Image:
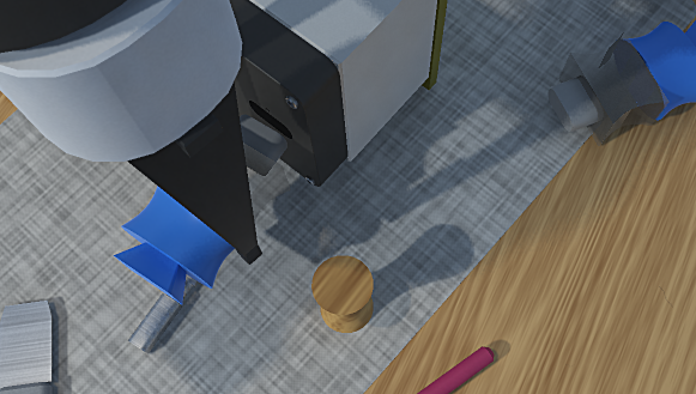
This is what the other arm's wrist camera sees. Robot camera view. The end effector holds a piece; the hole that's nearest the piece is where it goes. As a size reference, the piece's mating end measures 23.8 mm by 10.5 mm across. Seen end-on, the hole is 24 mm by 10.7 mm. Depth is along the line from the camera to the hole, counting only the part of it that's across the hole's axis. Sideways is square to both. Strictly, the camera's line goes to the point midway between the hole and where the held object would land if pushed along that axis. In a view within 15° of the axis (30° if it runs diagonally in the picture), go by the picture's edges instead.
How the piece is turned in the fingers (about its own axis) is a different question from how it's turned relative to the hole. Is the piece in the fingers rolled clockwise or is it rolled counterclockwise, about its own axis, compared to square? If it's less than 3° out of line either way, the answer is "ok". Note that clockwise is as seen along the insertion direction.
ok

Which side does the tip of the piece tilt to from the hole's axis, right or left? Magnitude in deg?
left, 6°

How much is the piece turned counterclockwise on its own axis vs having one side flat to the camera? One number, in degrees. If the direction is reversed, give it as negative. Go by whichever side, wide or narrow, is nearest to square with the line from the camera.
26

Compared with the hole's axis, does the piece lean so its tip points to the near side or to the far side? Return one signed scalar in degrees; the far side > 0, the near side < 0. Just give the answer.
3

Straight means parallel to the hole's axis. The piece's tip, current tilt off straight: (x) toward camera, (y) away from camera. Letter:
y

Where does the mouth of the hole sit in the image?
(270, 119)

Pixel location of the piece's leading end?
(265, 129)

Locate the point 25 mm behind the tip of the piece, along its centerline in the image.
(228, 176)

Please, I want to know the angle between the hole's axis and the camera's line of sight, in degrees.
74°

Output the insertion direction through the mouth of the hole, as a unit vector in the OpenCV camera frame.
[0.65, -0.73, 0.22]

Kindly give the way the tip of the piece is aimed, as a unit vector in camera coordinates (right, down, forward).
[0.56, -0.80, 0.24]

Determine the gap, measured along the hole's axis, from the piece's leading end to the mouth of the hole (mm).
4.1 mm

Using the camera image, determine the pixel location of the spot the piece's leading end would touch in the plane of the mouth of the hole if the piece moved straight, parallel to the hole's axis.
(272, 123)

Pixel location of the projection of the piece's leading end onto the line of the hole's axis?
(263, 126)

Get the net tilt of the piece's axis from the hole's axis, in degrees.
6°
